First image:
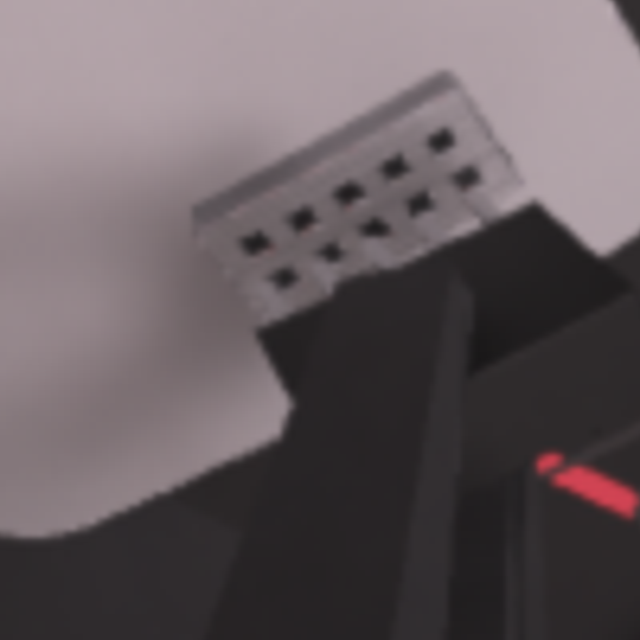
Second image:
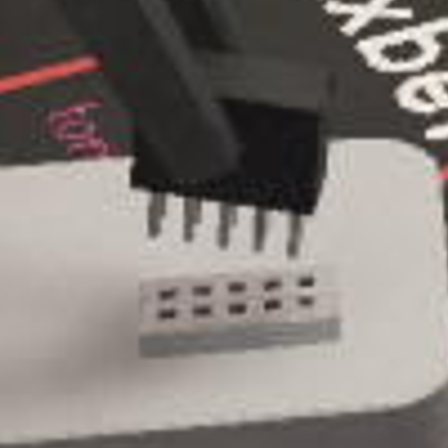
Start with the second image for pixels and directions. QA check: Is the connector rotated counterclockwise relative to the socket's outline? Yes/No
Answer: No
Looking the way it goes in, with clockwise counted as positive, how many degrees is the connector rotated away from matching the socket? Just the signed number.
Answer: +11
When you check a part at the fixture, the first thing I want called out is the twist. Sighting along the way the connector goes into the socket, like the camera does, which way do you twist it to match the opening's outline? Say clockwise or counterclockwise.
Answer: counterclockwise
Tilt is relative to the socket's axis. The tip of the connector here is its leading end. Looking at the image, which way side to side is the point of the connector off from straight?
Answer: Left
